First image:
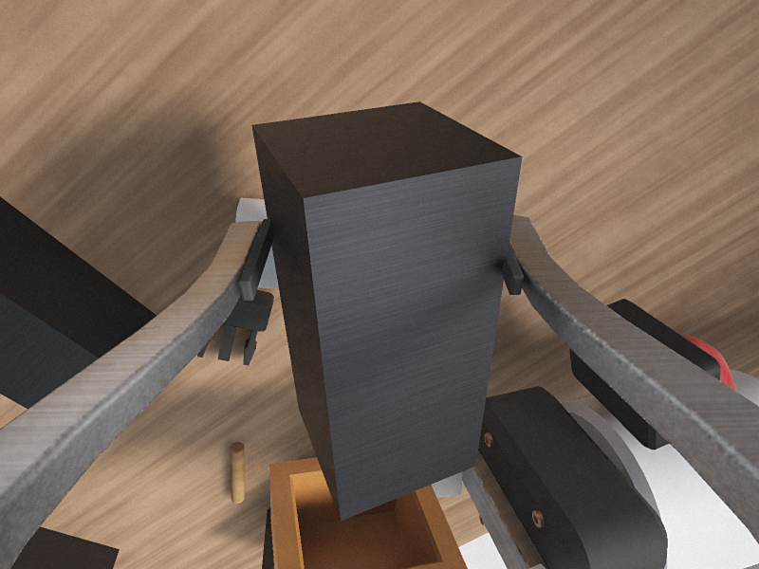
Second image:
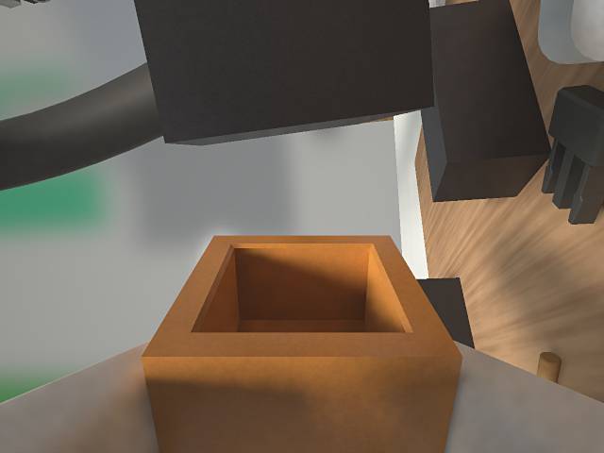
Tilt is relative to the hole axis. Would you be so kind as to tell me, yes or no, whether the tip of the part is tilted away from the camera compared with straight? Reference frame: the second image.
No
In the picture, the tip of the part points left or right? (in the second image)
right
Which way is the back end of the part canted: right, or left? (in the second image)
It's canted left.
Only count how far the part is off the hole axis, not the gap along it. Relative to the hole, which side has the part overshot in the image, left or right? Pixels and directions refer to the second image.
Left
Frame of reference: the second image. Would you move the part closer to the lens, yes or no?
No
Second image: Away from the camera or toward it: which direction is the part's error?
Toward the camera.
